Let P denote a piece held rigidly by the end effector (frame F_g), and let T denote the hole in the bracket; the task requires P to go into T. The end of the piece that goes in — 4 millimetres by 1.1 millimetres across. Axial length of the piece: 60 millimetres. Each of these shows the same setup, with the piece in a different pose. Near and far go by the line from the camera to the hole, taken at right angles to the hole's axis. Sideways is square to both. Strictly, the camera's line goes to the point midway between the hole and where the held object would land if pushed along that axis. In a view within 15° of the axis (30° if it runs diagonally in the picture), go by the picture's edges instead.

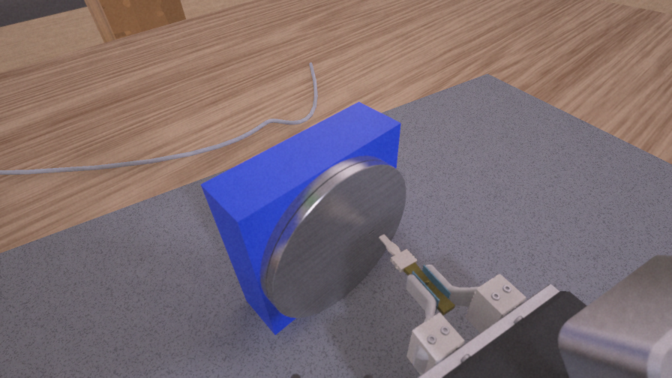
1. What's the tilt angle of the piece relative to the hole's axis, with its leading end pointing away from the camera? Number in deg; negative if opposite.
+7
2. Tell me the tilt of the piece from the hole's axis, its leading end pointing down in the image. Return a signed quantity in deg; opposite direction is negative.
-10
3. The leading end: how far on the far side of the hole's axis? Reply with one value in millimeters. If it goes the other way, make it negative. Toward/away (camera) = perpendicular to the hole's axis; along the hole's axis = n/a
-2.3
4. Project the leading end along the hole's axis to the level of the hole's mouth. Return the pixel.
(371, 228)
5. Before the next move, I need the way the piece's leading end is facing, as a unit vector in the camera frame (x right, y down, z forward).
[-0.51, -0.58, 0.63]

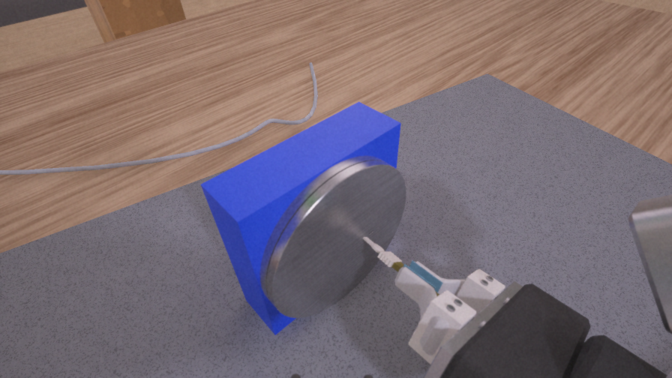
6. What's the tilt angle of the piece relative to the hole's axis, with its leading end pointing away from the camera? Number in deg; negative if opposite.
+2
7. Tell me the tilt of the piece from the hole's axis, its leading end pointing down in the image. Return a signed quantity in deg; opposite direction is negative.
-2
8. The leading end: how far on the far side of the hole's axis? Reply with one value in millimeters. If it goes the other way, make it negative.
-3.4
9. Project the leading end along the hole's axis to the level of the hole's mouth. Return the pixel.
(364, 237)
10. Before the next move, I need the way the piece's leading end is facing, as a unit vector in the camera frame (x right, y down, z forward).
[-0.64, -0.51, 0.57]

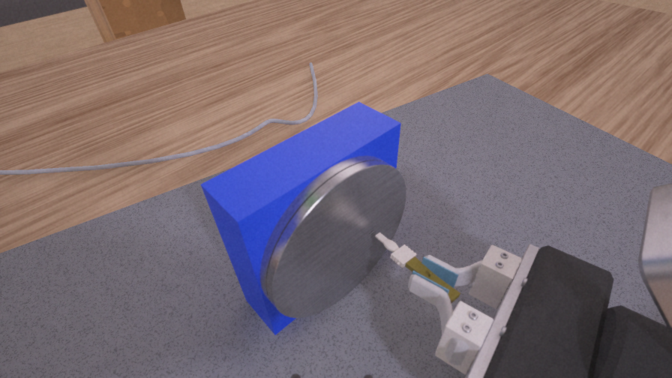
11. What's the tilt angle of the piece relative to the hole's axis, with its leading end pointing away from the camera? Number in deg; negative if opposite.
+1
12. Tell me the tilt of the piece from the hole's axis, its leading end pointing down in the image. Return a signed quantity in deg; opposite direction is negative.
-2
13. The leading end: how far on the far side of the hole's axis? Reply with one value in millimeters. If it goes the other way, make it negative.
-1.8
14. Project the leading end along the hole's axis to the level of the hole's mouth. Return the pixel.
(371, 230)
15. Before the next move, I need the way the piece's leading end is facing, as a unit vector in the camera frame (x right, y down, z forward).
[-0.64, -0.52, 0.57]

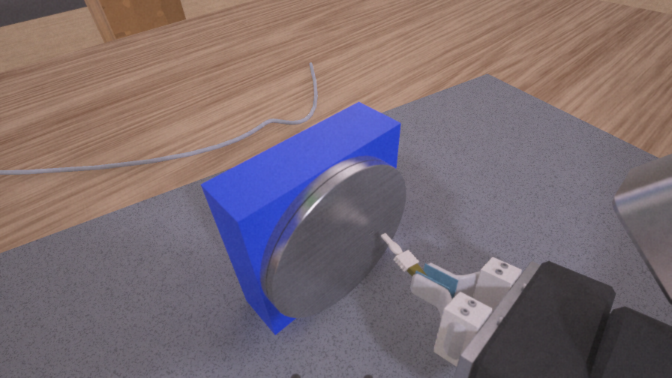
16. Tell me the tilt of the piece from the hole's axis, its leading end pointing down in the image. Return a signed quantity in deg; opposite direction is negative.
-11
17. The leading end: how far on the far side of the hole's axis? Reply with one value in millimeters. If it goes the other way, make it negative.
+0.9
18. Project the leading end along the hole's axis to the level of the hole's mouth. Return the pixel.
(374, 228)
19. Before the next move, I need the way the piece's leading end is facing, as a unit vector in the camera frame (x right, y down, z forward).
[-0.58, -0.66, 0.48]

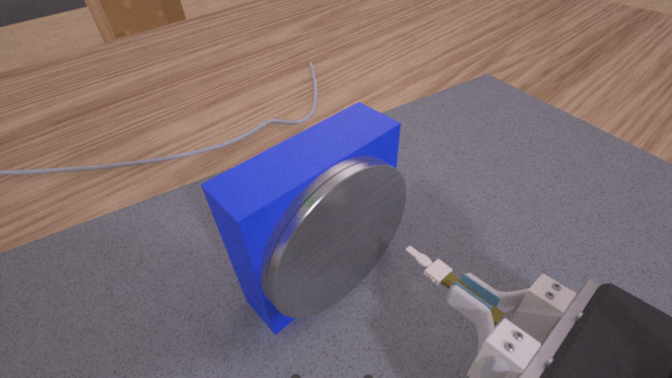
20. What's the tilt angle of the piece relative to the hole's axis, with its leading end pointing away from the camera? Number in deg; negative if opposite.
+1
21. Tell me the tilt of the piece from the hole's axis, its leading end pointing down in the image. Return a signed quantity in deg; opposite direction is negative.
-2
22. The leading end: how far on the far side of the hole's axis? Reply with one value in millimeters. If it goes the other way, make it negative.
-7.9
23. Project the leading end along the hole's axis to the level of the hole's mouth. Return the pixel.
(372, 221)
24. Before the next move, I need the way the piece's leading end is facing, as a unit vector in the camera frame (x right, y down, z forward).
[-0.65, -0.51, 0.56]

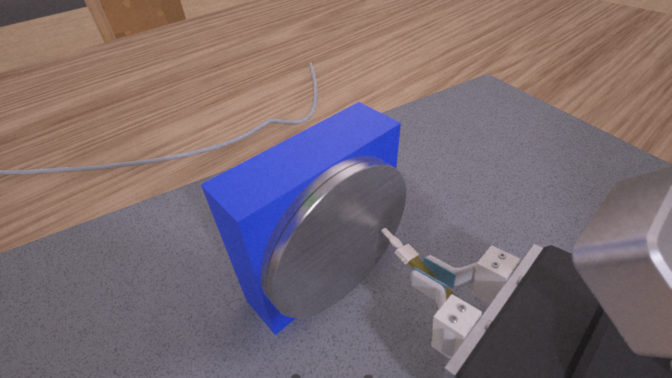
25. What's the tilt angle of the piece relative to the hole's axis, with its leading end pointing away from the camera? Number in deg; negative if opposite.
-5
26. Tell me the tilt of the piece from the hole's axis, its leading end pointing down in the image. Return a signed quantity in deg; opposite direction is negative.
-9
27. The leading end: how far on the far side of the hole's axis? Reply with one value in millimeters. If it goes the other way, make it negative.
+5.8
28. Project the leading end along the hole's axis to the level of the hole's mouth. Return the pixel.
(380, 227)
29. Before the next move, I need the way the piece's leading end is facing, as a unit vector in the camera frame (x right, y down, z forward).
[-0.61, -0.65, 0.46]
